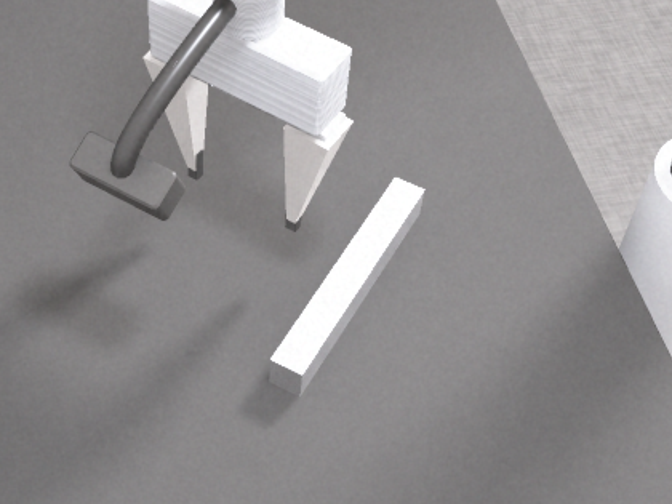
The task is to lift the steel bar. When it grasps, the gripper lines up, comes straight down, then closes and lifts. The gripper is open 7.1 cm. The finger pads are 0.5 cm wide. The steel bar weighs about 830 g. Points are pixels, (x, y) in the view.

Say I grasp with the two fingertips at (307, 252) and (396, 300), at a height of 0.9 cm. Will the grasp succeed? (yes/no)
yes
